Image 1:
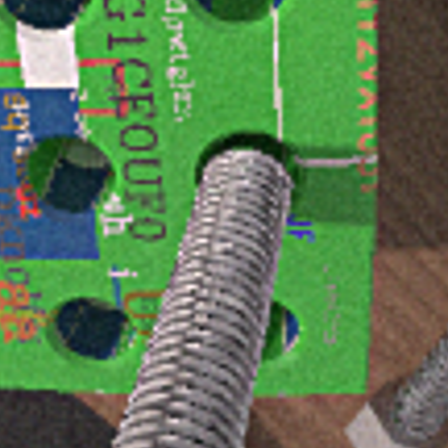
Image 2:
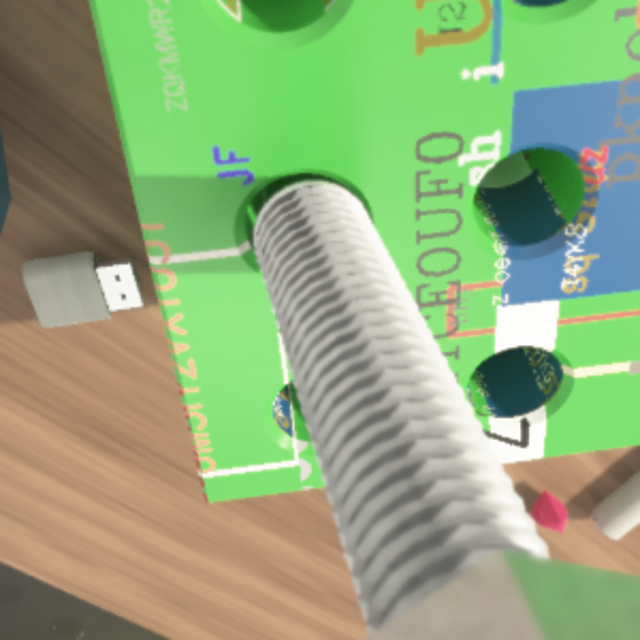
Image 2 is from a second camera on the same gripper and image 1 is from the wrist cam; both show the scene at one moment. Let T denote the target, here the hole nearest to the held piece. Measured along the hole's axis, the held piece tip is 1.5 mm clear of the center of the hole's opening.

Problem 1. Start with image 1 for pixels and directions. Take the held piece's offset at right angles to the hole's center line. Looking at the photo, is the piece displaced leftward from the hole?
Yes

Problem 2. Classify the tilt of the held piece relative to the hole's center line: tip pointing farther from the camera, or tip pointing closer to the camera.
closer

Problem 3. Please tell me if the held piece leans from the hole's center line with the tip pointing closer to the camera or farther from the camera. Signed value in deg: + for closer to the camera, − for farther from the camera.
6

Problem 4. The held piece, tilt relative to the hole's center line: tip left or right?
right

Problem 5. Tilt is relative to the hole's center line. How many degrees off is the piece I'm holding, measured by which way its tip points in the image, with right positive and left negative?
6°

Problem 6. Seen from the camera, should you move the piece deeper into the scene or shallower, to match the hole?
Shallower

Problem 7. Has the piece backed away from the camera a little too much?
Yes
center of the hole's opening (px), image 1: (250, 177)
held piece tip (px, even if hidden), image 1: (246, 183)
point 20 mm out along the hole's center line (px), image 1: (246, 229)
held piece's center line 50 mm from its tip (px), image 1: (203, 355)
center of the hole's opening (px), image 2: (304, 230)
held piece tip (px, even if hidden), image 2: (309, 230)
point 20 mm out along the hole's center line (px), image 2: (315, 301)
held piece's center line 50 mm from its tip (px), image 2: (383, 410)
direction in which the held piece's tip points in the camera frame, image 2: [-0.23, -0.52, 0.82]
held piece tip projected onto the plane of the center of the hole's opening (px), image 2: (308, 225)
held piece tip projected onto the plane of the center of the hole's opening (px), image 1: (247, 180)
